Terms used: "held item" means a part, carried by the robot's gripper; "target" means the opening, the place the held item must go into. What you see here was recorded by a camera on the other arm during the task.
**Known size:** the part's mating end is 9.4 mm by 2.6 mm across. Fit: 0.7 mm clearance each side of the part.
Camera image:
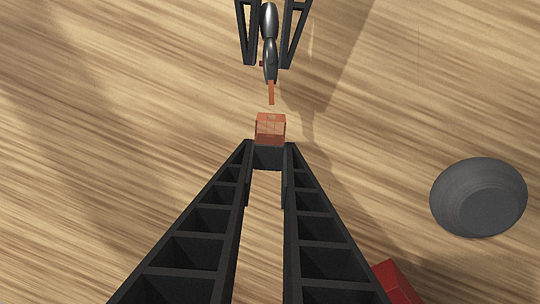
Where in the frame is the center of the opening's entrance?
[271, 117]
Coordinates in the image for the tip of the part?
[271, 104]
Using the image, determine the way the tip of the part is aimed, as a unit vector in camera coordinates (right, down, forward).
[0.03, 0.99, 0.14]
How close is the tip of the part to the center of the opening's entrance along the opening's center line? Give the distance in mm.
4.8 mm
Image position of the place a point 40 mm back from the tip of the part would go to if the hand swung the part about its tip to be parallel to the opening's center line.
[278, 18]
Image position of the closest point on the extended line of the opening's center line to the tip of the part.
[272, 107]
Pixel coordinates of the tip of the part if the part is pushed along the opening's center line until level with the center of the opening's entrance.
[271, 114]
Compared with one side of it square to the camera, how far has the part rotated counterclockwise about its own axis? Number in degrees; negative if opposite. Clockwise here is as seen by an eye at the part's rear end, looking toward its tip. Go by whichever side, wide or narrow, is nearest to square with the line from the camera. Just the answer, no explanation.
-0.6
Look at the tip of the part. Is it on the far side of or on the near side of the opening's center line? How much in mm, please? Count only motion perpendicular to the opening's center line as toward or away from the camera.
Unclear from this view: probably between 3.0 mm to the near side and 8.0 mm to the far side. I'd look again from closer, or from another side.
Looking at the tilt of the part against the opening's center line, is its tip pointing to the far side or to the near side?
near side
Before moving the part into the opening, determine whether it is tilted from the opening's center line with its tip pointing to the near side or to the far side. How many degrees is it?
near side, 8.8°
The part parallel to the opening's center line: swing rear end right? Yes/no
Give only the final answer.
yes
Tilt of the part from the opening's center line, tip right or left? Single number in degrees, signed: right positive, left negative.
6.2
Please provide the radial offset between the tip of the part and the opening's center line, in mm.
6.2 mm
